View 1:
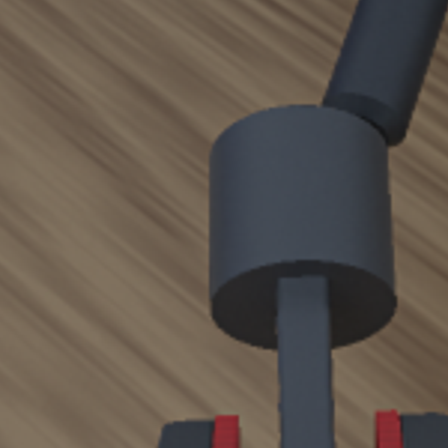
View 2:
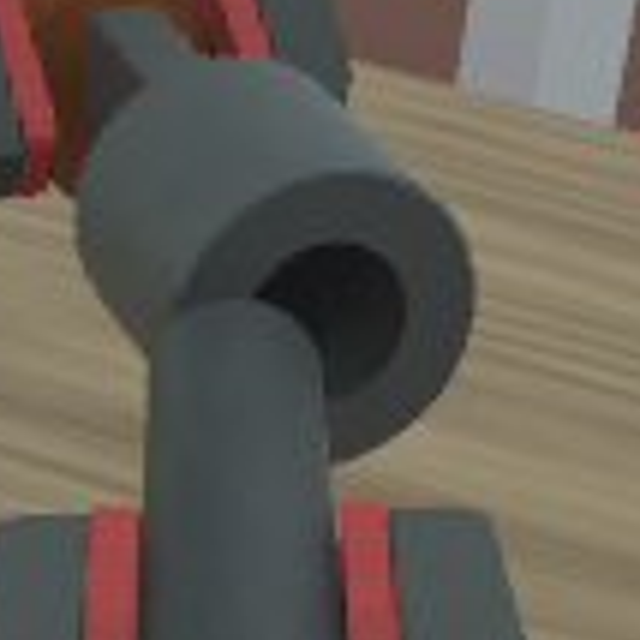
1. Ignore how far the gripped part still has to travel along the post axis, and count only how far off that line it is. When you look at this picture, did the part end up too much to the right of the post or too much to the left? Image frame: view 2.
right
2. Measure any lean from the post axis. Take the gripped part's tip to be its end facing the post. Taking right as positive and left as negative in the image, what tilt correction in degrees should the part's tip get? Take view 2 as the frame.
-19°
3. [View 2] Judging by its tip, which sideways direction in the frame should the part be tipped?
Left
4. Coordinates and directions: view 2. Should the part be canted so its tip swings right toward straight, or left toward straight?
Left
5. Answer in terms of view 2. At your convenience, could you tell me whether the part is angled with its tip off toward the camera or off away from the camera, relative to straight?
Away
